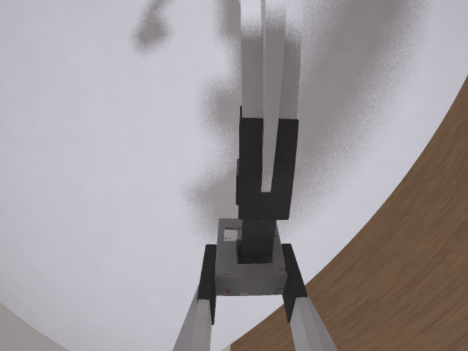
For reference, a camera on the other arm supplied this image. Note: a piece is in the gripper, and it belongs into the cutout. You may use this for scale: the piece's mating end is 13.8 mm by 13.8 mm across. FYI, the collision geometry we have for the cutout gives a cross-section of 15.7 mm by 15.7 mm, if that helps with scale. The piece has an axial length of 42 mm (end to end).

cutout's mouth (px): (254, 250)
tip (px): (256, 248)
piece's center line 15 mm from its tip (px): (257, 222)
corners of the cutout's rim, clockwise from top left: (237, 239), (268, 239), (272, 262), (237, 262)
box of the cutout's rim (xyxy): [237, 239, 272, 262]
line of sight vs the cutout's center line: 44°
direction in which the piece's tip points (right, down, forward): [0.00, 0.92, 0.40]
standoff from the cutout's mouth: 1.2 mm
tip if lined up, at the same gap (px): (254, 248)
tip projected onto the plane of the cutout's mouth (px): (256, 250)
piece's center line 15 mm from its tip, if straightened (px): (258, 224)
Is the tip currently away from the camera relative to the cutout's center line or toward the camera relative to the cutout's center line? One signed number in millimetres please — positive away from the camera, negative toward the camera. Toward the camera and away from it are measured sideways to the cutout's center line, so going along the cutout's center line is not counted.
+0.4
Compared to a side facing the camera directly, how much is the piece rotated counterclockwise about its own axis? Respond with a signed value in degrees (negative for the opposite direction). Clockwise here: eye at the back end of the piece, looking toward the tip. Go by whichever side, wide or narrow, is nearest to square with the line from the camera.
+5
